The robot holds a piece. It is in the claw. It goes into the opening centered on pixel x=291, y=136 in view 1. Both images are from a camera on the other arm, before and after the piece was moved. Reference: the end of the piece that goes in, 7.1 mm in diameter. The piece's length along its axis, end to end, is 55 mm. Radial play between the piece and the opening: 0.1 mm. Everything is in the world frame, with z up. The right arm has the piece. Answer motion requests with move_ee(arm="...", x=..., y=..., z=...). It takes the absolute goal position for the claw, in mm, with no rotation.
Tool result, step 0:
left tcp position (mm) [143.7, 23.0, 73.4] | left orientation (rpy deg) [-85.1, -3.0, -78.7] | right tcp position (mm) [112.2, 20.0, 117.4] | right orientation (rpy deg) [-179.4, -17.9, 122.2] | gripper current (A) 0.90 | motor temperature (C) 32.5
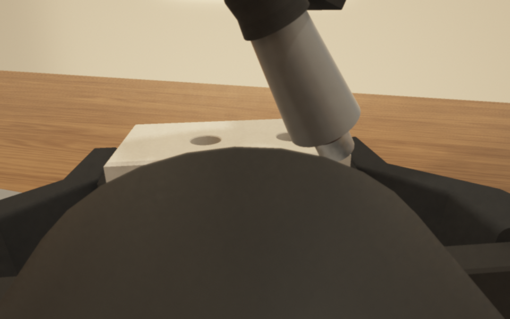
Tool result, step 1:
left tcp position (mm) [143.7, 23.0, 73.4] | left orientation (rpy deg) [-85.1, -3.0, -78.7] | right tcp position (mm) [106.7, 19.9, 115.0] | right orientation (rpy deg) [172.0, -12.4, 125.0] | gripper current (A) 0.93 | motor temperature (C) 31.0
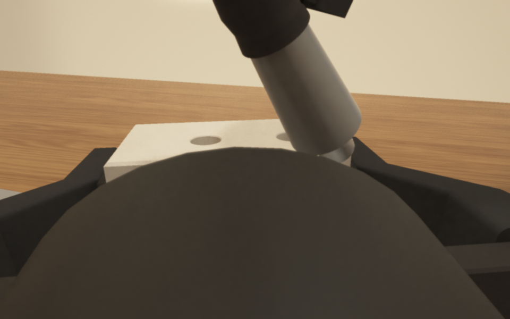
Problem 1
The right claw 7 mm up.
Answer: move_ee(arm="right", x=106.7, y=19.9, z=122.0)
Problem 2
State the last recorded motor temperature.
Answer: 31.0 C
